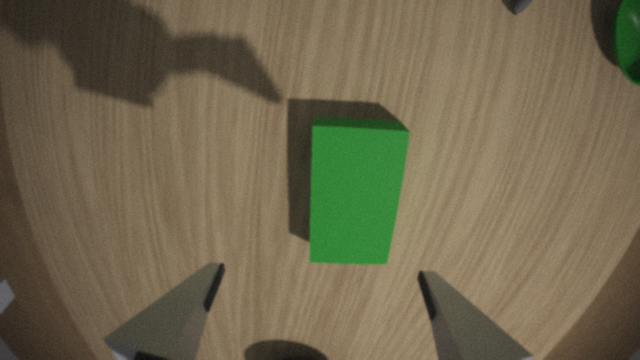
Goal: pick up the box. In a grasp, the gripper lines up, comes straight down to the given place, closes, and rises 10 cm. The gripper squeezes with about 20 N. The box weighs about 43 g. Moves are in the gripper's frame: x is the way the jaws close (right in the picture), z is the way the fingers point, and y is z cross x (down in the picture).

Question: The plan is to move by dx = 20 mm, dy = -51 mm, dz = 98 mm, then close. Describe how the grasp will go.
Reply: The fingers miss it, and close on air.

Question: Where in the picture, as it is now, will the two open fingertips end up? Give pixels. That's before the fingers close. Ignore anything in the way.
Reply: (291, 109) and (421, 116)

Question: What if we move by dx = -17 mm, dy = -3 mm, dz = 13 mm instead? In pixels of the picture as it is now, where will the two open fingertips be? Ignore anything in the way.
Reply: (199, 242) and (378, 252)

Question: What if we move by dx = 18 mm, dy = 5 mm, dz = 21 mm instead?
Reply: (271, 250) and (439, 253)

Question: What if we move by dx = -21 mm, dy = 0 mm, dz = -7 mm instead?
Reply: (179, 271) and (375, 285)

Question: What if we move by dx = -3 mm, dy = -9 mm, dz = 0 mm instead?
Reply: (216, 250) and (416, 258)

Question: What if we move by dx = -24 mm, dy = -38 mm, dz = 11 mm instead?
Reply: (171, 178) and (372, 186)

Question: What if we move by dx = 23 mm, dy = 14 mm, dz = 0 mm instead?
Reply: (277, 291) and (454, 291)

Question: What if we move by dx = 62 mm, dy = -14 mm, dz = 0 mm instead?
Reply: (365, 249) and (535, 244)

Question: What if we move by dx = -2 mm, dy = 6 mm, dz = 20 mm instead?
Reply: (233, 249) and (402, 256)
